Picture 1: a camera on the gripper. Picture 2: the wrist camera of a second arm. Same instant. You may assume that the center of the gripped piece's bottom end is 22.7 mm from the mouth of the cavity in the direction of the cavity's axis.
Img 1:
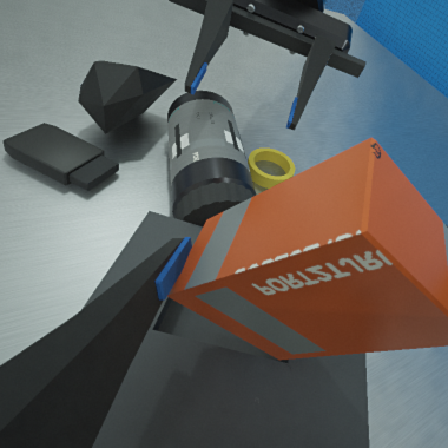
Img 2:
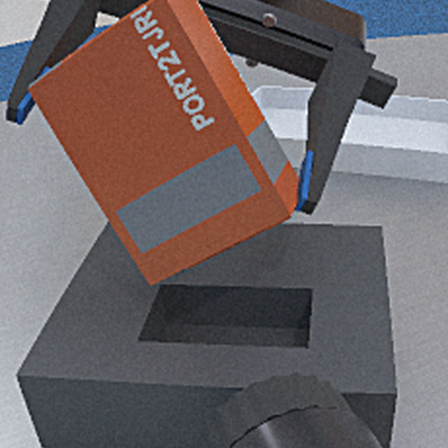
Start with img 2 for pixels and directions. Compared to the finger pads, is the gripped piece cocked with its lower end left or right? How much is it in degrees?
48.9 deg right

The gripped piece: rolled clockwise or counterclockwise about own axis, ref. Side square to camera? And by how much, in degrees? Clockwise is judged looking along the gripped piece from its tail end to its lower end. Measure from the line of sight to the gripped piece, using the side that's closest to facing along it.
21.6 deg clockwise

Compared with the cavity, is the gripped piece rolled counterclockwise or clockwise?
clockwise

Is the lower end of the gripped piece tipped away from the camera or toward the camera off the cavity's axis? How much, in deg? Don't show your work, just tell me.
16.0 deg toward

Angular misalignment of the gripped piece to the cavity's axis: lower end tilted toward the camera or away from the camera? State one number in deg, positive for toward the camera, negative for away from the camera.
16.0

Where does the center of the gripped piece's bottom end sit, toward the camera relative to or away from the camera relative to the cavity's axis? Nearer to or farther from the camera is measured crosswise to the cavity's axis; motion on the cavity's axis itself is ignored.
away

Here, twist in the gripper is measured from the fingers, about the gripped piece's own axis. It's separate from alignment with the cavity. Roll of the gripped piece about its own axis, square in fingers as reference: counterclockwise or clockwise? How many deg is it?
16.3 deg clockwise

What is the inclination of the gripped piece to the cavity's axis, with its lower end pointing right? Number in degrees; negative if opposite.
26.9

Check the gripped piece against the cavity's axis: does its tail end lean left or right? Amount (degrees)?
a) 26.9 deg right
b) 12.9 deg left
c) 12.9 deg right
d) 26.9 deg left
d
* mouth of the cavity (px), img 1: [234, 307]
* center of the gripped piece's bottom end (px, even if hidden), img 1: [241, 290]
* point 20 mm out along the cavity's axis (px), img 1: [246, 279]
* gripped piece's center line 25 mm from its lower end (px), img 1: [295, 275]
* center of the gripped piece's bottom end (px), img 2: [229, 237]
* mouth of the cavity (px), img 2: [228, 313]
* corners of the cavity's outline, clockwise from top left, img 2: [160, 284], [313, 288], [308, 348], [137, 341]
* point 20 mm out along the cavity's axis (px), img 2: [224, 255]
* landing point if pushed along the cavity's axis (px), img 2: [233, 302]
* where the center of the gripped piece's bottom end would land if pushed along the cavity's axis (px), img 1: [228, 321]

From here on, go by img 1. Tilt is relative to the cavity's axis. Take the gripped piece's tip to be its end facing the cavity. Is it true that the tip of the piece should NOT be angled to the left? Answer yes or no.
yes

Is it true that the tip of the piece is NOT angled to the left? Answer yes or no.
no
